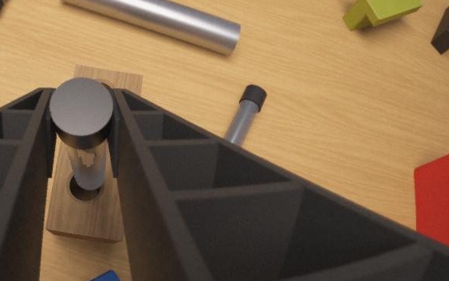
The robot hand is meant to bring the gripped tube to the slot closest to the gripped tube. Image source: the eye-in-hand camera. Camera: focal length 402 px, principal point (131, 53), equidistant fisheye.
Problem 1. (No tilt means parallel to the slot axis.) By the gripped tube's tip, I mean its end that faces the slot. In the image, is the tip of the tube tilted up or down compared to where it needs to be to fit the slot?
down
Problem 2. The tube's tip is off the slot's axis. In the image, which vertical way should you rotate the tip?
Up
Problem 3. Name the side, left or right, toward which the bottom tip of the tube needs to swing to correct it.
left
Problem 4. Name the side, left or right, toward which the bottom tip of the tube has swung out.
right
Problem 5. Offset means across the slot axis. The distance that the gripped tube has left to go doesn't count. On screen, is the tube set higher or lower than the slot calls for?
higher
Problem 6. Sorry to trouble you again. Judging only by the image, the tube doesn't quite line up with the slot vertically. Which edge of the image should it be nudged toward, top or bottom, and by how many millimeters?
Bottom, 2.2 mm
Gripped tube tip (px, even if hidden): (90, 175)
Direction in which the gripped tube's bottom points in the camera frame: [-0.07, 0.51, 0.86]
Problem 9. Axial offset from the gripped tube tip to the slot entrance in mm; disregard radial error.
Unclear when looking along the axis: probably 7 to 26 mm. A side view would settle it.
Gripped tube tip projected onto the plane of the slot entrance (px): (89, 180)
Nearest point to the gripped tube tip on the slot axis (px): (85, 180)
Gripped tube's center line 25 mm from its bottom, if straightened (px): (91, 161)
